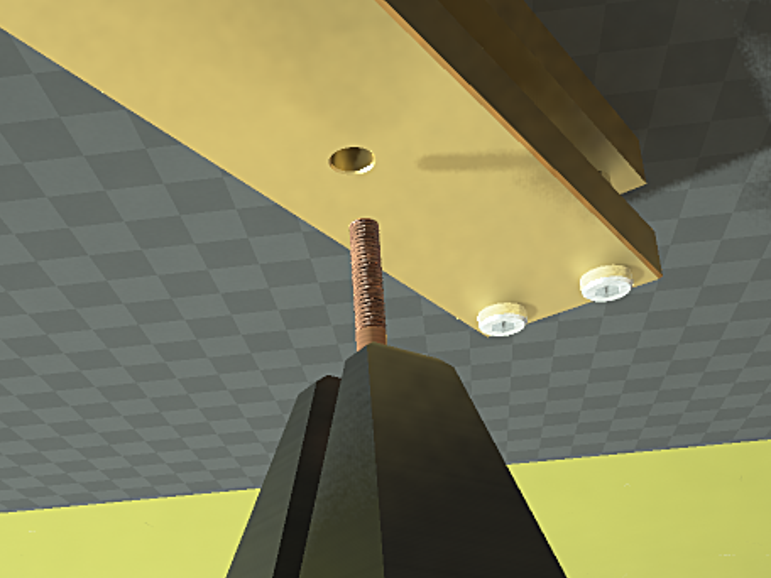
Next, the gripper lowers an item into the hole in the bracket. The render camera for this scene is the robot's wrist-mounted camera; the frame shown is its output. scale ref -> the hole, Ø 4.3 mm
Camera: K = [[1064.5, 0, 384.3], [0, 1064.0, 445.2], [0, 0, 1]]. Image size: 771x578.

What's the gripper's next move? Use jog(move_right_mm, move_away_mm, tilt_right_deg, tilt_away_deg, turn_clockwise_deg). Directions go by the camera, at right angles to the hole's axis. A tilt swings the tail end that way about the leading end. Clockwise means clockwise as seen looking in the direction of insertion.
jog(-0.7, -0.5, 0, 2, 0)
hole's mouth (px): (352, 161)
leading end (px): (363, 225)
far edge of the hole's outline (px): (353, 173)
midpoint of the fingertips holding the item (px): (373, 372)
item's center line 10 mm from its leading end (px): (370, 315)
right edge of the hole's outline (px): (373, 159)
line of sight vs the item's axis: 57°
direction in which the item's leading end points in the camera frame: [-0.07, -0.93, 0.36]
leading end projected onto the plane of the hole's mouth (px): (359, 163)
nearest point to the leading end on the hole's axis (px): (356, 223)
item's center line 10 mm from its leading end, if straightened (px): (370, 317)
